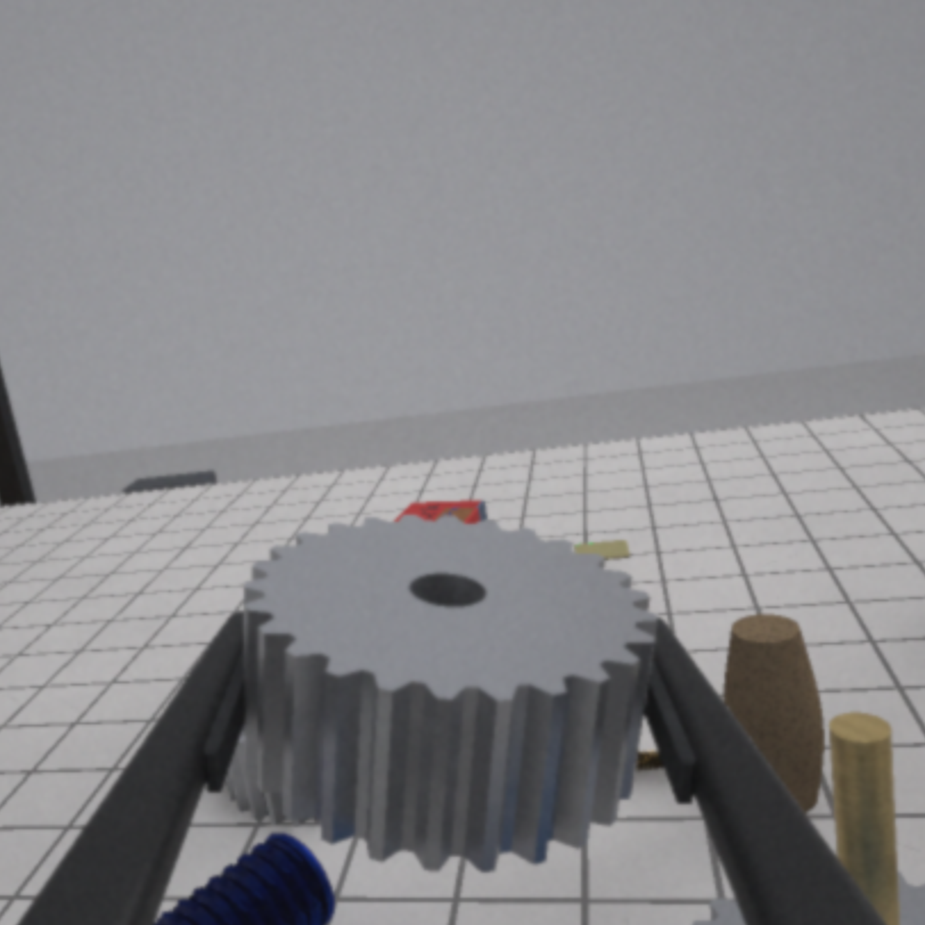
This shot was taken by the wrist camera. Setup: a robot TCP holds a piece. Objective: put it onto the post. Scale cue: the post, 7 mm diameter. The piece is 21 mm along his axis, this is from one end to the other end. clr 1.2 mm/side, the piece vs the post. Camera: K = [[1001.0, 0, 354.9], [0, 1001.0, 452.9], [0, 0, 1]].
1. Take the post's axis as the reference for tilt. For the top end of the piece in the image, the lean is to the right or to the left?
right
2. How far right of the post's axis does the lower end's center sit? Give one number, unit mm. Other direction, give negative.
-52.1
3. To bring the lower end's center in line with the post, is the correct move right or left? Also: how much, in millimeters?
right, 52.1 mm
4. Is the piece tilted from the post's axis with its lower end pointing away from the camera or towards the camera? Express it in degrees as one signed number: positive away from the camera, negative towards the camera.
1
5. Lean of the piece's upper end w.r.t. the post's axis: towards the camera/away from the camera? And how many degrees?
towards, 1°
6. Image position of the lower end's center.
(436, 736)
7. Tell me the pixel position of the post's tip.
(859, 726)
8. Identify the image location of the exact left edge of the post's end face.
(829, 728)
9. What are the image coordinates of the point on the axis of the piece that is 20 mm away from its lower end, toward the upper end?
(447, 596)
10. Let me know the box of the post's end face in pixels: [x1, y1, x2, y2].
[828, 712, 891, 742]
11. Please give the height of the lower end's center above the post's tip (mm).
5.6 mm
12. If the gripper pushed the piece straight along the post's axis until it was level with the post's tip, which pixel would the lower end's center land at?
(443, 774)
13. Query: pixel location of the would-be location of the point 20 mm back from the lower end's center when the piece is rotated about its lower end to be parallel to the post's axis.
(412, 594)
